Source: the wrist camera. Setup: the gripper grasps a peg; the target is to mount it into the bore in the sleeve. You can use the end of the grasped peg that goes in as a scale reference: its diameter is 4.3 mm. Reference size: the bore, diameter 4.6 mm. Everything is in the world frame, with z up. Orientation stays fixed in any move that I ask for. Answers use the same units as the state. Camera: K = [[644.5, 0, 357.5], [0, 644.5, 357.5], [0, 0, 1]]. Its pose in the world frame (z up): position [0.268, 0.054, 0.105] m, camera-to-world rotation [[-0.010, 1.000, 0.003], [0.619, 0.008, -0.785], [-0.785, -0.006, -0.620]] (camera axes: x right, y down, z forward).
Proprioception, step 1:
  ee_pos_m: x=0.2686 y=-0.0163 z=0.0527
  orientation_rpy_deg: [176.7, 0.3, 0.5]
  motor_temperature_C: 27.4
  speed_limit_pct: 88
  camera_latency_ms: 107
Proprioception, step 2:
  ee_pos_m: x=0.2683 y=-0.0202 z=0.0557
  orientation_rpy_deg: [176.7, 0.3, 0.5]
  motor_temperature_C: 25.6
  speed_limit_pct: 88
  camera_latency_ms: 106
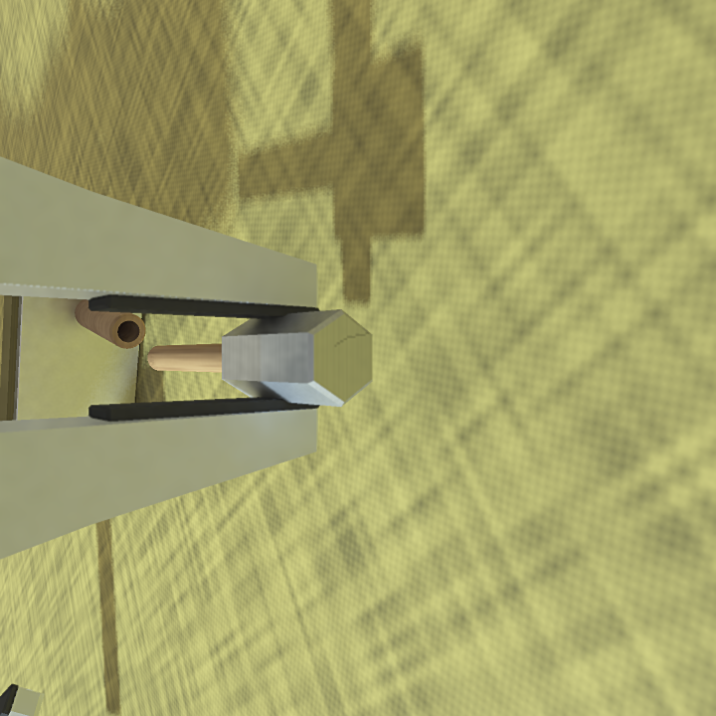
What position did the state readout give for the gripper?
x=0.2683 y=-0.0202 z=0.0557
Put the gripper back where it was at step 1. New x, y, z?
x=0.2686 y=-0.0163 z=0.0527
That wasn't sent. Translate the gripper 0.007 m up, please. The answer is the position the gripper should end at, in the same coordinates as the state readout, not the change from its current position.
x=0.2683 y=-0.0202 z=0.0627
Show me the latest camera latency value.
106 ms
